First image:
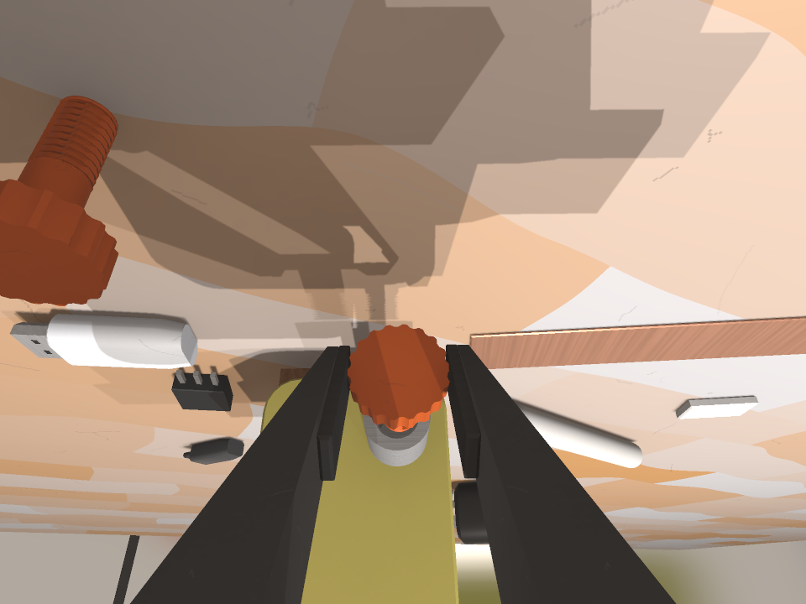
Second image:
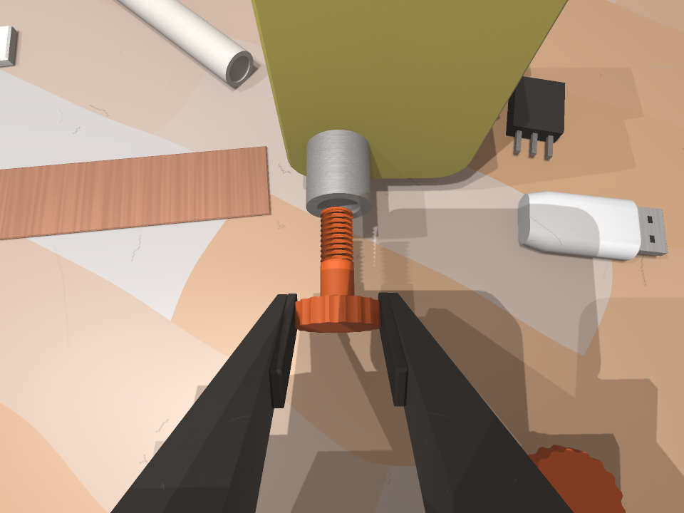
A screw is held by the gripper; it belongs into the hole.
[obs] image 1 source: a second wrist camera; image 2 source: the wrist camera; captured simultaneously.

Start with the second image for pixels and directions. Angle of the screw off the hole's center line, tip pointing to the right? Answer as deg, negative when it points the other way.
0

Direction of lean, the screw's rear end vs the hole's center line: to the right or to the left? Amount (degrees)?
0°

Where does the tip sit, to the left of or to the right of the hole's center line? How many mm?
left, 0.5 mm
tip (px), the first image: (399, 415)
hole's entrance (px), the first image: (396, 416)
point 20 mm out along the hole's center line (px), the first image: (396, 385)
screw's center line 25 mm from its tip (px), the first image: (398, 375)
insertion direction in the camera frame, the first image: [-0.01, 0.52, 0.86]
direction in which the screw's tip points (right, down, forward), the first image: [0.00, 0.52, 0.86]
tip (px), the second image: (336, 212)
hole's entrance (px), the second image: (338, 207)
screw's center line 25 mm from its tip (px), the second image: (337, 316)
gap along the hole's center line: 1.6 mm
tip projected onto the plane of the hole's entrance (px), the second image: (336, 207)
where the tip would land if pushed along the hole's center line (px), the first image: (399, 417)

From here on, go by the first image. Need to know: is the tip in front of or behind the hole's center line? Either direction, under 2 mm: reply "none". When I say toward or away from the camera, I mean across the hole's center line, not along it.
none

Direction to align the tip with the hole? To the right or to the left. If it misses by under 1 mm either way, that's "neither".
neither
